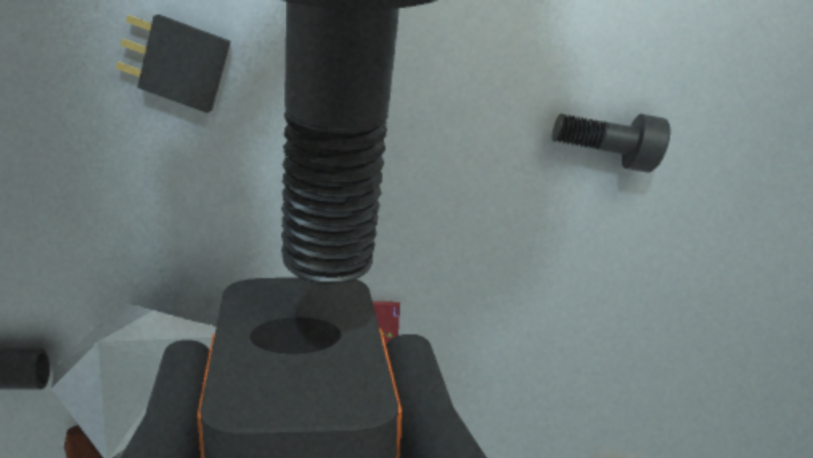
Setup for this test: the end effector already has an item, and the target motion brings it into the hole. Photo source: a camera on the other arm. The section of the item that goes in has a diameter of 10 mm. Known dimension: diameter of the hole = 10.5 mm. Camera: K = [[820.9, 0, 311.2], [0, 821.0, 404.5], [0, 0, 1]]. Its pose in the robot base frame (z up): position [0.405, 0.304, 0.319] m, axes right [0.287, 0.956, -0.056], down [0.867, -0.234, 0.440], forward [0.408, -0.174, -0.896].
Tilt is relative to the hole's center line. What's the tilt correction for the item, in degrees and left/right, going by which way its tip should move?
3° right
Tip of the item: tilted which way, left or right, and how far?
3° to the left
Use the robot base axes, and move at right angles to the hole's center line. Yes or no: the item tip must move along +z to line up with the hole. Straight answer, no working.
No
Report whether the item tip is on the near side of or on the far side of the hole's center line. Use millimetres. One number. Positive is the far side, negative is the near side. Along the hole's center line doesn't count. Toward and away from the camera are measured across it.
-2.4
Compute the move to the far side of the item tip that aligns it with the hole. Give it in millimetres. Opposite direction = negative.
2.4
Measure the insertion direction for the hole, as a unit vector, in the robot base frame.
[0.96, -0.27, -0.04]
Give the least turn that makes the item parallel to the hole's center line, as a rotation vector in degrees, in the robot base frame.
[-4, -13, 4]
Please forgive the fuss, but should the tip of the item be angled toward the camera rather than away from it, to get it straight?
Yes
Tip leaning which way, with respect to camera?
Away from the camera.
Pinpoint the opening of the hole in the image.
[295, 334]
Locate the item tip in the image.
[327, 260]
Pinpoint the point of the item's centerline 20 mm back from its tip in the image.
[338, 69]
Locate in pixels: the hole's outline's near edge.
[295, 354]
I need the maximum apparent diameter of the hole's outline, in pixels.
91 px
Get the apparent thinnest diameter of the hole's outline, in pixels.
37 px
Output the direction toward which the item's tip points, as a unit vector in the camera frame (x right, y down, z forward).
[-0.04, 0.74, 0.67]
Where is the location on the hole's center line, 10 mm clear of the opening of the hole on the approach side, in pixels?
[293, 250]
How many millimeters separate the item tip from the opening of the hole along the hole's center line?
9.5 mm
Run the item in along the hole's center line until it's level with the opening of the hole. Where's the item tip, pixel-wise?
[327, 342]
